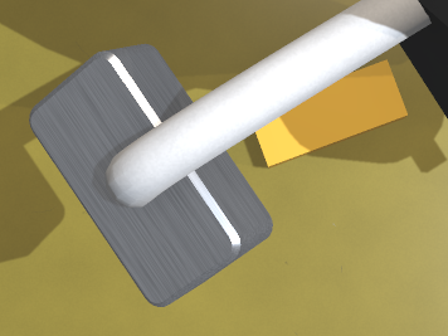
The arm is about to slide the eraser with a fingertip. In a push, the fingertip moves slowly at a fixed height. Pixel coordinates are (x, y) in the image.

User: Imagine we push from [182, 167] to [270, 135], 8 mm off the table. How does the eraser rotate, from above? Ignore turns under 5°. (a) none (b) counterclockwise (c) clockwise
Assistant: a
